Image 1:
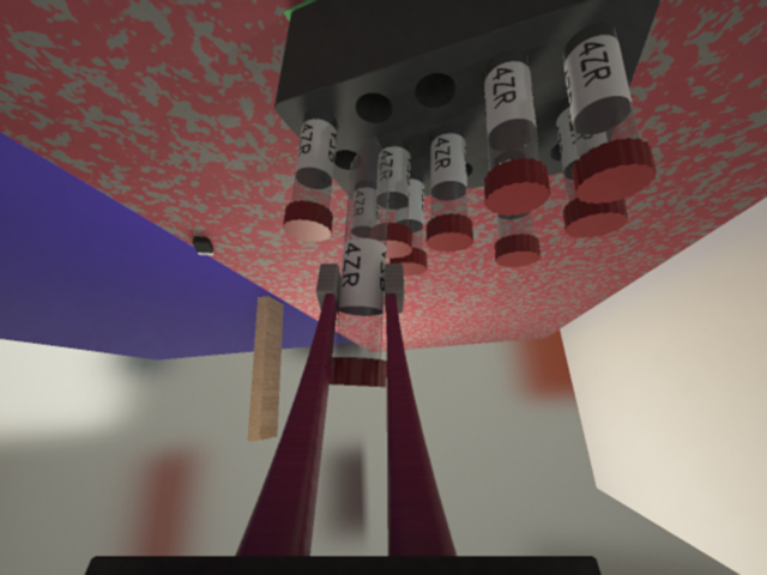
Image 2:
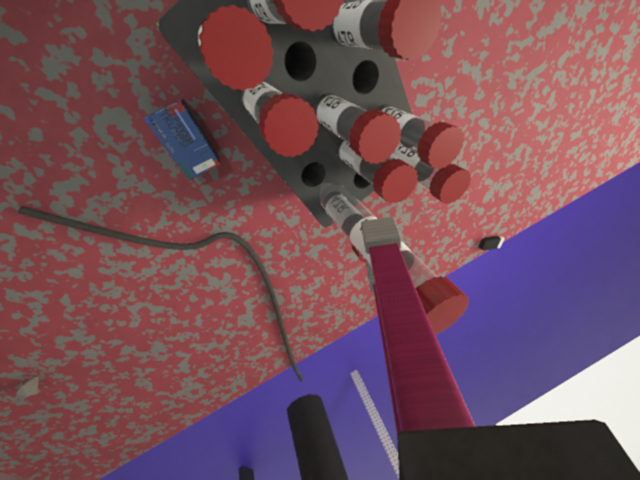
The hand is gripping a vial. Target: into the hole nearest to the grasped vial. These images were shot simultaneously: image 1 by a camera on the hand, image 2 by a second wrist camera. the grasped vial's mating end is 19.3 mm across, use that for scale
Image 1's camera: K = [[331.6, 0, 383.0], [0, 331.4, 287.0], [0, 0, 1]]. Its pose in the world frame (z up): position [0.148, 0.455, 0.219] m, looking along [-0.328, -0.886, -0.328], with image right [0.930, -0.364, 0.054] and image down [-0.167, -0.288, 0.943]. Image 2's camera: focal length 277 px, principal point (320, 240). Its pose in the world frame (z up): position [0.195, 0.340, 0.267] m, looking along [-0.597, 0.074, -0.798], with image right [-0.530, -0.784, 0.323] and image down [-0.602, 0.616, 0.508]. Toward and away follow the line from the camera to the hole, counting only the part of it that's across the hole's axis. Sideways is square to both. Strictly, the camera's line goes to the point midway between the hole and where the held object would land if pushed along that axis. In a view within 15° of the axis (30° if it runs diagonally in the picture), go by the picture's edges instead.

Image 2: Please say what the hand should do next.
It's lined up and straight, so slide it straight in.
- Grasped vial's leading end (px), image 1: (372, 139)
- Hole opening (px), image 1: (374, 108)
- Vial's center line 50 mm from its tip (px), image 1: (366, 228)
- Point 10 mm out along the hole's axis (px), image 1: (373, 124)
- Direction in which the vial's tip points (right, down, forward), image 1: [0.05, -0.96, 0.29]
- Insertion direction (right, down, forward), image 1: [0.05, -0.96, 0.29]
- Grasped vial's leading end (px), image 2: (323, 185)
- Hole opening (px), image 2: (313, 174)
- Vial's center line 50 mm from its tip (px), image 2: (357, 222)
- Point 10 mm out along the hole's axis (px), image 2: (318, 180)
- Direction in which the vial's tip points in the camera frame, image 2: [-0.38, -0.57, 0.73]
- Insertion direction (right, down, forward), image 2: [-0.38, -0.57, 0.73]
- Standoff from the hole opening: 19.6 mm
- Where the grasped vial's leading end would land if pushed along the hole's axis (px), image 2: (313, 174)
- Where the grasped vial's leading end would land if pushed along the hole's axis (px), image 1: (374, 108)
